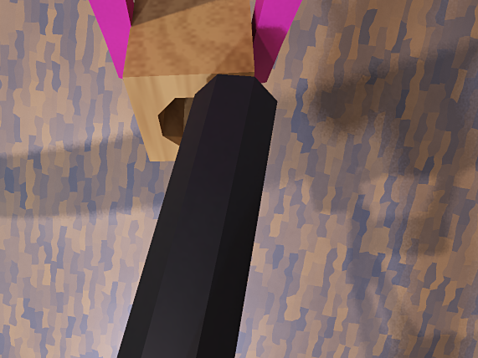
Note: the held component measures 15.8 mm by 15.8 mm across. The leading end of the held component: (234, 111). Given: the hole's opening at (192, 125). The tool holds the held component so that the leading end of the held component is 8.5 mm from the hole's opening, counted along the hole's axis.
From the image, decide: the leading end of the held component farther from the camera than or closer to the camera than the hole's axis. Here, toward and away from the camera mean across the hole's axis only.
Closer

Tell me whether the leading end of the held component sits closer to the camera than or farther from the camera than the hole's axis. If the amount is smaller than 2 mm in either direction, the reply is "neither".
Closer

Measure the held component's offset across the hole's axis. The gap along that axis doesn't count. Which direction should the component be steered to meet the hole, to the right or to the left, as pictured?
It should be steered to the left.

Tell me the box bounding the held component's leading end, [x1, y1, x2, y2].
[195, 74, 276, 140]

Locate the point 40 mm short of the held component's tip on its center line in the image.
(189, 308)

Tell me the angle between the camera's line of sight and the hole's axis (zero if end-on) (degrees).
46°

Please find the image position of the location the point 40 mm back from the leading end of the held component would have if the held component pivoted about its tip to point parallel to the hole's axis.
(241, 313)

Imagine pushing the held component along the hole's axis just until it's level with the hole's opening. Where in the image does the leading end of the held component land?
(233, 80)
